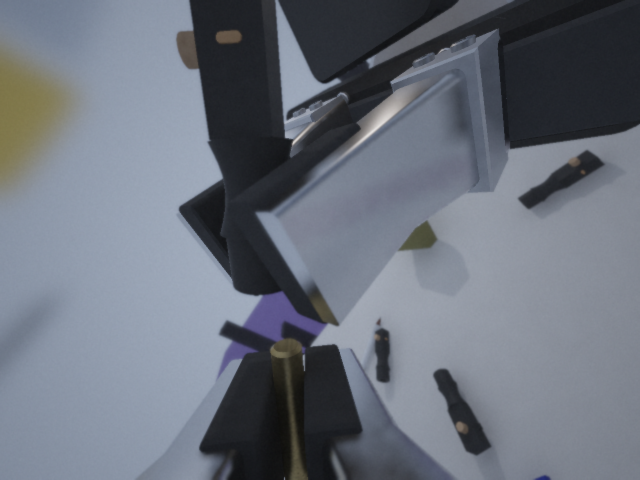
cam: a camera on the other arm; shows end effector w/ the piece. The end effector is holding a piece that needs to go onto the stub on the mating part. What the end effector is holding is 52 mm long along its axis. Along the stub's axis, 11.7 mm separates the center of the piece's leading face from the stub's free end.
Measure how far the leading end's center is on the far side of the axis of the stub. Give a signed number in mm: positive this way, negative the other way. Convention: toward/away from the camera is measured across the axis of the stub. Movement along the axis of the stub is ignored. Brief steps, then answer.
Leading end at (266, 281), stub at (285, 345)
Gap along the axis ≈ 11.7 mm
Pushed straight on, it lands at (271, 333)
Its miss has a component of 13.6 px farther from the camera
Scale that way ≈ 2.52 px/mm
Offset = 13.6 / 2.52 = 5.4 mm
Final answer: 5.4
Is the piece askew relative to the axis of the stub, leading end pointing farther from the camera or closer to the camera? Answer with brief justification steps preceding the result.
If it were straight, the piece would be seen about 73° from end-on
It's seen about 66° from end-on
Its rear end leans 73 - 66 = 7° closer to the camera, so its leading end points farther from the camera
Final answer: farther
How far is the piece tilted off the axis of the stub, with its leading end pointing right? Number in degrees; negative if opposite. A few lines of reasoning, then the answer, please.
Leading end at (266, 281)
30 mm back along its center line: (250, 124)
If it were straight, that would be at (249, 128)
The difference has a component of 1.4 px right
At about 5.62 px/mm, that's 1.4 / 5.62 = 0.2 mm
Its rear end leans asin(0.2 / 30) = 0° that way
Final answer: 0
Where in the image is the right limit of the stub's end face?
(298, 342)
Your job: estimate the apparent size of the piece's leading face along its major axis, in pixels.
65
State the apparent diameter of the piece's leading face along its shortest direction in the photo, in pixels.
26
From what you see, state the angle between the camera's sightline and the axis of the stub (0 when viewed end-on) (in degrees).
60
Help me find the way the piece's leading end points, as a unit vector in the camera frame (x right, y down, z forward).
[0.04, 0.96, 0.27]
